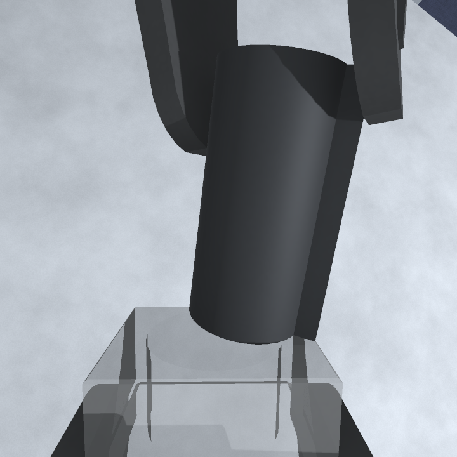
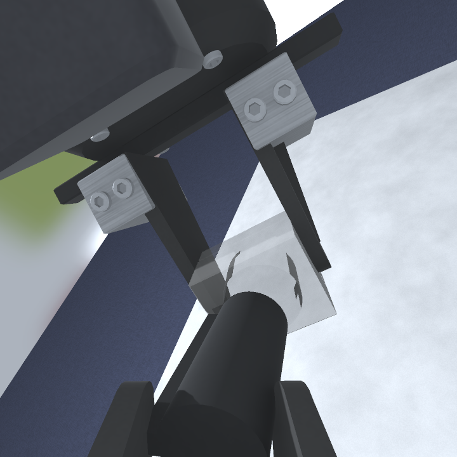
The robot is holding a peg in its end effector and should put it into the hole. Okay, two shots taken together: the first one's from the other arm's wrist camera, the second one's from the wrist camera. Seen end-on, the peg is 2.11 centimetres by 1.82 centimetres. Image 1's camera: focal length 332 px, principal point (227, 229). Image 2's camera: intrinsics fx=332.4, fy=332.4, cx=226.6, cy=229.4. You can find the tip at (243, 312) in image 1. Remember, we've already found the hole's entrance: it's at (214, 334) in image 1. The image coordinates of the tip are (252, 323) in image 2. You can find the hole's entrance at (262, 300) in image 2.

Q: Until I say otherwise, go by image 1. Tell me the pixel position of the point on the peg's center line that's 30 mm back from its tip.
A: (272, 125)
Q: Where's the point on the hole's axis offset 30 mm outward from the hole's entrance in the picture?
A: (216, 136)
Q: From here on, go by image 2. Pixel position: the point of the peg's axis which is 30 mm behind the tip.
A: (223, 412)
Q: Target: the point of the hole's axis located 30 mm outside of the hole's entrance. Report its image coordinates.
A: (263, 390)
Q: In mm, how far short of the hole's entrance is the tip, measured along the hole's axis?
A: 2.1 mm
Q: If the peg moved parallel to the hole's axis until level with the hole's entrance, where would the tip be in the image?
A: (252, 318)
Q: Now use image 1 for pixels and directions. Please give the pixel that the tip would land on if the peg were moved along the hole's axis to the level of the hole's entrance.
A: (243, 324)
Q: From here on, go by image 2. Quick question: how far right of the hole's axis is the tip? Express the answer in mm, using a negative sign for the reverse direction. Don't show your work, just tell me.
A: -2.4
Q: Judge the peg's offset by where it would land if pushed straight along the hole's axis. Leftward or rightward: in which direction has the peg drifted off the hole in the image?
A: Leftward
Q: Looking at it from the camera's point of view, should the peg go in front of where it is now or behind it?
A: front
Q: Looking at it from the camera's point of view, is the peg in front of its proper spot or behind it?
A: behind
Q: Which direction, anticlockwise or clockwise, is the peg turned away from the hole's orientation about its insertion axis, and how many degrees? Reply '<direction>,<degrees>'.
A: clockwise,22
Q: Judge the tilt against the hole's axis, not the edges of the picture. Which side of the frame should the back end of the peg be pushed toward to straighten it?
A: Right
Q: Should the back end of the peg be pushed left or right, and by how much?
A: Right, 9°
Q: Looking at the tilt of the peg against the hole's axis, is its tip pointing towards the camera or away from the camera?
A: Away
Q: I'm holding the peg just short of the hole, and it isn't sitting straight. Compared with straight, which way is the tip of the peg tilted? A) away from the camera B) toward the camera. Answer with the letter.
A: A
